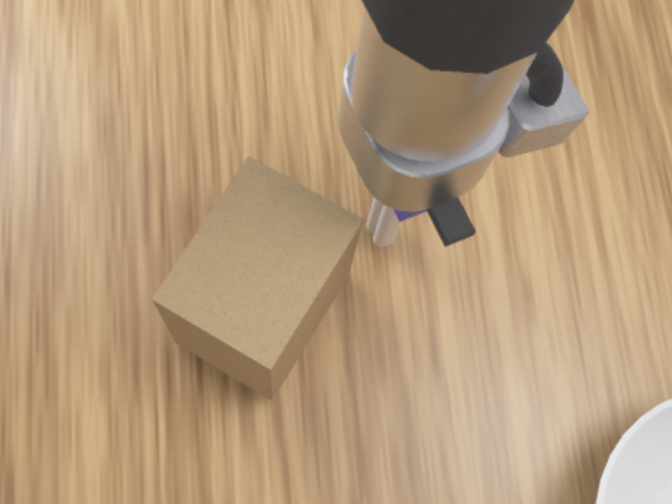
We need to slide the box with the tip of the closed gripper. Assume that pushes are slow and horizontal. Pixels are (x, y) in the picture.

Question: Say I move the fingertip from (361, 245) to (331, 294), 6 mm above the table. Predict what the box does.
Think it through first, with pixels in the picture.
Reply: In the picture, it goes mostly down.
The center of mass is at (261, 286). Projected to the push's height, it's at (262, 306).
The push's line passes right of the center of mass.
Pushing down, right of the center of mass, turns it clockwise.
Answer: It slides, and turns clockwise by about 20° (seen from above).
